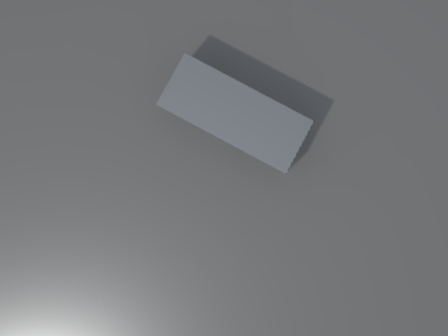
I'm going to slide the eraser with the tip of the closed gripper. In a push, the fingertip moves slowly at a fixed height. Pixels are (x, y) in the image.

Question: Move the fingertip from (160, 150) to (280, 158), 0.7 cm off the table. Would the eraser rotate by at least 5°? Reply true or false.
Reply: true
